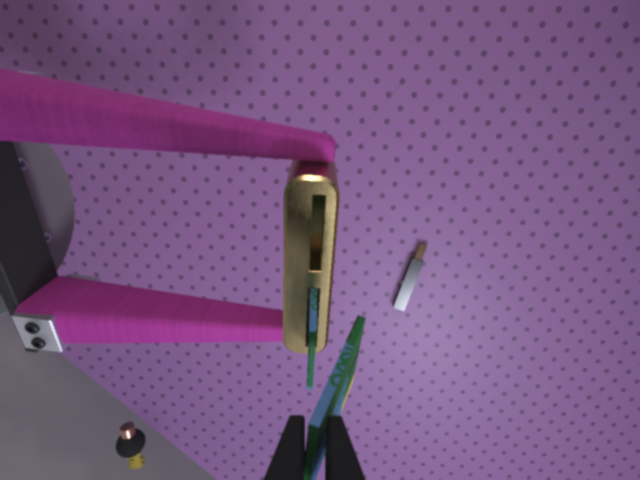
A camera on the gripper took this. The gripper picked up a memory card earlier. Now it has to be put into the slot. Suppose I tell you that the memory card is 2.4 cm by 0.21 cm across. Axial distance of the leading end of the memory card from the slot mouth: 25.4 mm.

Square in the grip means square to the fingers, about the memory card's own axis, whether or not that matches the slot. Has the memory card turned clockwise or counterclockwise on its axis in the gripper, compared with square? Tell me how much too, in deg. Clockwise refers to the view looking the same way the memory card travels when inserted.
clockwise, 4.7°

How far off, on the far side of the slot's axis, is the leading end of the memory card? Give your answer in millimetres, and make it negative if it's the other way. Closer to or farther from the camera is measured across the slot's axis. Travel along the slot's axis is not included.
22.0

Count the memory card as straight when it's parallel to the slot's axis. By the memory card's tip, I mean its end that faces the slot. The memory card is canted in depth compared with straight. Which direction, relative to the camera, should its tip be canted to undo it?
Toward the camera

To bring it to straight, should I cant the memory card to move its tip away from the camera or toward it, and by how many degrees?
Tip toward the camera, 1.8°

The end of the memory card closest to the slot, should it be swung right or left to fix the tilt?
It should be swung left.

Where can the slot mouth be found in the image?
(317, 235)

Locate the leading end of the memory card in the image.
(355, 350)

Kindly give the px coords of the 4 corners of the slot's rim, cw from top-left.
(312, 194), (325, 195), (321, 271), (309, 271)

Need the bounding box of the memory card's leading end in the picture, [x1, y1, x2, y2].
[345, 314, 366, 381]

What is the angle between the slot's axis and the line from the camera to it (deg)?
27.0°

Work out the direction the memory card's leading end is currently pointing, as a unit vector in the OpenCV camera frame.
[0.36, -0.43, 0.83]

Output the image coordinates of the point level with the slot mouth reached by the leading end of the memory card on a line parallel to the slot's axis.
(348, 293)

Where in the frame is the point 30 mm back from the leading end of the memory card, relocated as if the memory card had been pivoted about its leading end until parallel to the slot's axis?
(368, 464)

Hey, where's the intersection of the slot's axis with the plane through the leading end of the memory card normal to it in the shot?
(316, 283)
